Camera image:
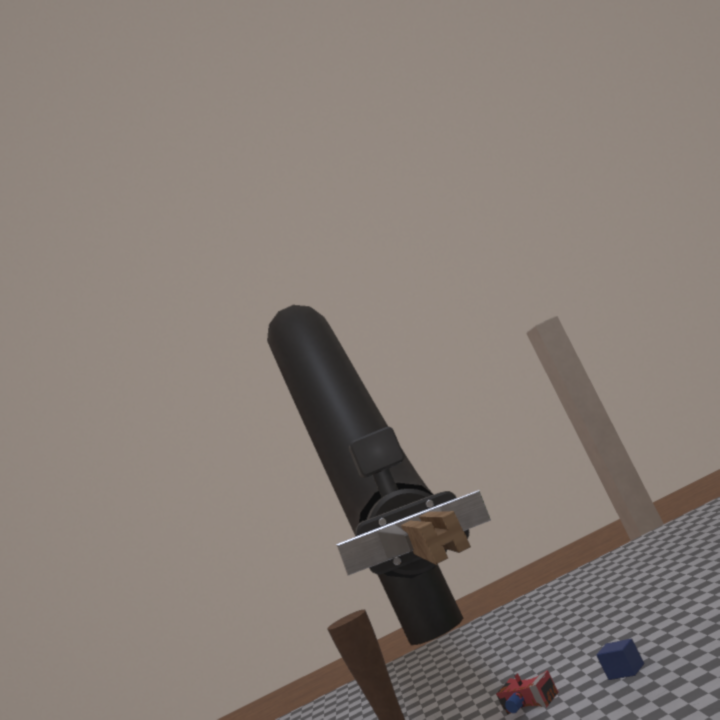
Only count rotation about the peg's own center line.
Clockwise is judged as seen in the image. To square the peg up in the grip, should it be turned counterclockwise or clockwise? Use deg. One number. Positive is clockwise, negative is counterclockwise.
5
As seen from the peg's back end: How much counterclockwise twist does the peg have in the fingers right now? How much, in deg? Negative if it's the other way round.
-5
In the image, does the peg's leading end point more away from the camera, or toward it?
toward
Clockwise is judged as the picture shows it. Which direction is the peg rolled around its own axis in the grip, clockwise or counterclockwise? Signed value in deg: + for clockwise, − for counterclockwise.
-5
